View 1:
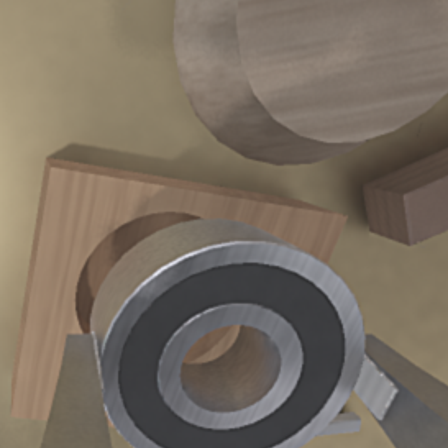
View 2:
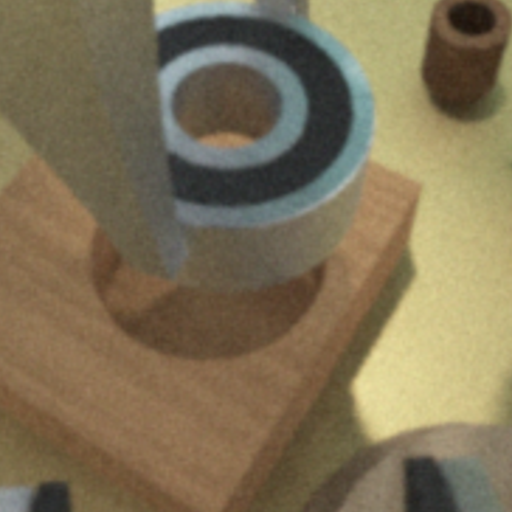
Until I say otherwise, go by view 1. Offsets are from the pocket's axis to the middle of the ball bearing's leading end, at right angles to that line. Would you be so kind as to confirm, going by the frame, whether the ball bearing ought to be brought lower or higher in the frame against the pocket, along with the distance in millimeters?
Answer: Lower, 4.7 mm
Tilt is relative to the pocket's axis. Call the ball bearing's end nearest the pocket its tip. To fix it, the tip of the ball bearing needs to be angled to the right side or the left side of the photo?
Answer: It needs to be angled to the left side.
